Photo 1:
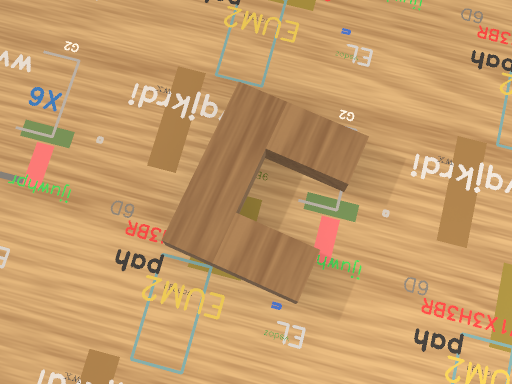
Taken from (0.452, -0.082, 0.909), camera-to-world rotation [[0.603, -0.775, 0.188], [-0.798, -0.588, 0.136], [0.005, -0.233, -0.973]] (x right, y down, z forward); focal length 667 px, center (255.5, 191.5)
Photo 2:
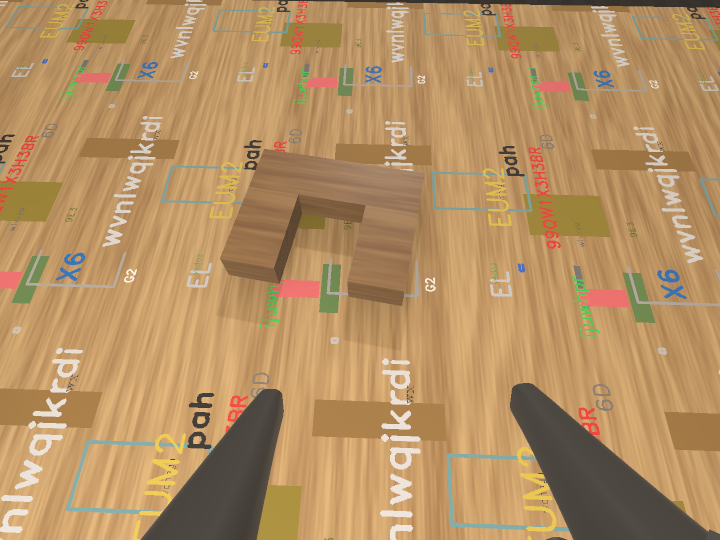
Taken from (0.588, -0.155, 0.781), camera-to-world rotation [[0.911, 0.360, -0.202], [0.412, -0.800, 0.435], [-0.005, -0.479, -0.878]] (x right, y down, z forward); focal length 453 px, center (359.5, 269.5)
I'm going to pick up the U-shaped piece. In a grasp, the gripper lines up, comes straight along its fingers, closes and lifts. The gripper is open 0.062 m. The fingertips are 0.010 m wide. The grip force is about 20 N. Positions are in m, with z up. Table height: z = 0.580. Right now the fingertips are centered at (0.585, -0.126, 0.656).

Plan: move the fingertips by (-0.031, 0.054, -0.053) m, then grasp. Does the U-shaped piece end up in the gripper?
No.

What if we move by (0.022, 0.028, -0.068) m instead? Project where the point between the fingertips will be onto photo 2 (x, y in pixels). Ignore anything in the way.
(458, 396)
